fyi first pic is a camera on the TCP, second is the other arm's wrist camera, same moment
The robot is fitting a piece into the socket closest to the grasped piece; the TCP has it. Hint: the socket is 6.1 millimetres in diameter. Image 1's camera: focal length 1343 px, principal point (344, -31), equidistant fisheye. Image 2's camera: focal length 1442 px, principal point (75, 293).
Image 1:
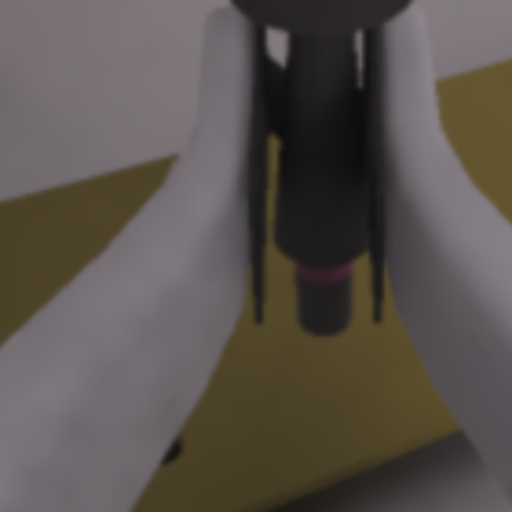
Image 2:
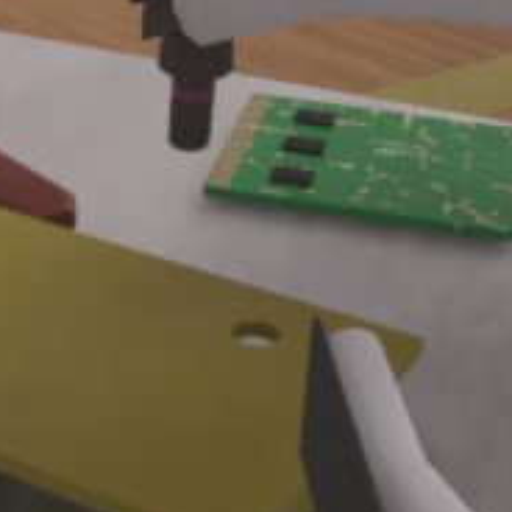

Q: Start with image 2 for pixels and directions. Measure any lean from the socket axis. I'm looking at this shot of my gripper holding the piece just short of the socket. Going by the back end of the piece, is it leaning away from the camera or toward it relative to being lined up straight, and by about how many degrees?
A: Toward the camera, 9°

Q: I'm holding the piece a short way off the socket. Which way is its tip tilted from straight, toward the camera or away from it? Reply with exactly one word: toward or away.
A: away

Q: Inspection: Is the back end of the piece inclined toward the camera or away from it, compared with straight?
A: The back end is inclined 9° toward the camera.

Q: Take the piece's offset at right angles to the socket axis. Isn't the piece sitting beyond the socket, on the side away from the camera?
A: Yes

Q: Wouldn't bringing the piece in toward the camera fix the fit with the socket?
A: Yes

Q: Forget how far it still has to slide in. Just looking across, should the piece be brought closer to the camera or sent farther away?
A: closer

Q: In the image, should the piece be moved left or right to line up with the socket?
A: Right
